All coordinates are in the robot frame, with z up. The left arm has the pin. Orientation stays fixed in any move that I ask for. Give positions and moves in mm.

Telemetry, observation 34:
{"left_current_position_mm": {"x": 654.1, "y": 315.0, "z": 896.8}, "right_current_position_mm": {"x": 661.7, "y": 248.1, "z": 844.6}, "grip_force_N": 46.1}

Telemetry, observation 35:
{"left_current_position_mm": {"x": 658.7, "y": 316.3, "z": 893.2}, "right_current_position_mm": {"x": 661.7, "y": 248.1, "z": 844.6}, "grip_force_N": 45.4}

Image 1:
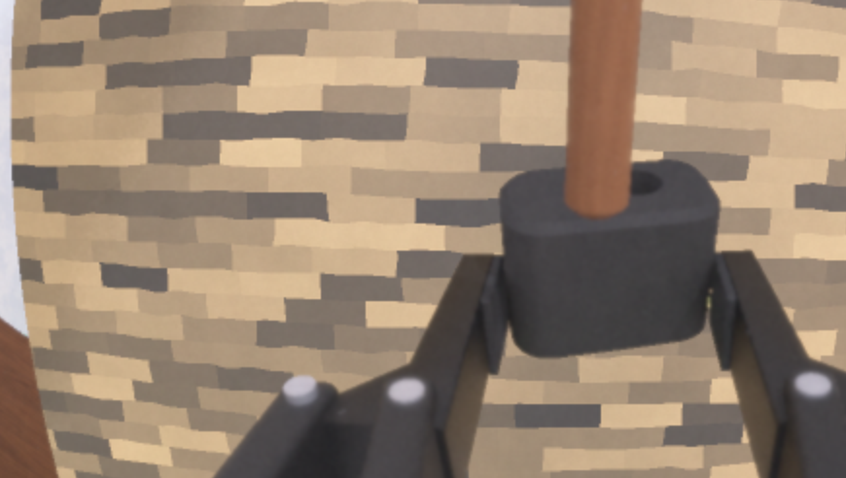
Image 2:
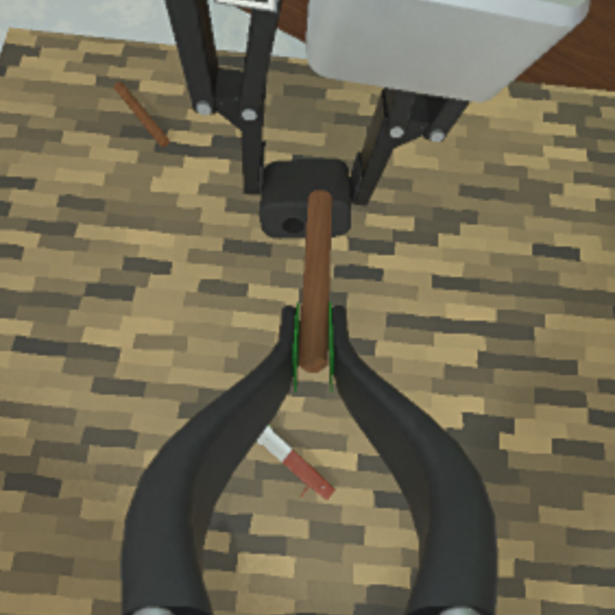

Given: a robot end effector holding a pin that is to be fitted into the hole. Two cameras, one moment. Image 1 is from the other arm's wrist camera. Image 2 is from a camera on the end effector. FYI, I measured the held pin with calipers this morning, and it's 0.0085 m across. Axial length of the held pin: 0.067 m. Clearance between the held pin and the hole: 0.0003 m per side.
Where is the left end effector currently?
{"x": 658.7, "y": 316.3, "z": 893.2}
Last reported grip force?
45.4 N
